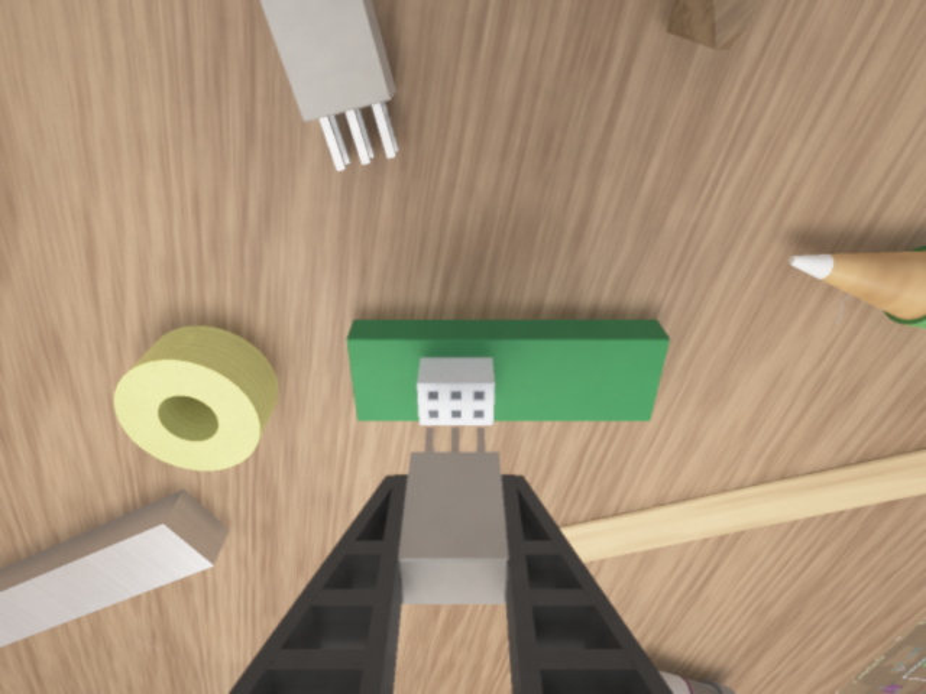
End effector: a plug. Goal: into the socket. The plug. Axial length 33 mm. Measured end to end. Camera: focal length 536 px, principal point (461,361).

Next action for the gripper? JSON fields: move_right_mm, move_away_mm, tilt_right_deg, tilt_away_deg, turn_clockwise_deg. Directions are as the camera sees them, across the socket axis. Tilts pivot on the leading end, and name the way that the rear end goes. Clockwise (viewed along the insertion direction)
{"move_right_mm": 0.0, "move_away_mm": 0.0, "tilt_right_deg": 0, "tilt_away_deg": 0, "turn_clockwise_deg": 0}
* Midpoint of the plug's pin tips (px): (455,439)
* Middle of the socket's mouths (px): (456,405)
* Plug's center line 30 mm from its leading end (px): (453,564)
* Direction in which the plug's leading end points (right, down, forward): [0.00, -0.54, 0.84]
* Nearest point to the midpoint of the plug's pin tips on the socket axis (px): (455,439)
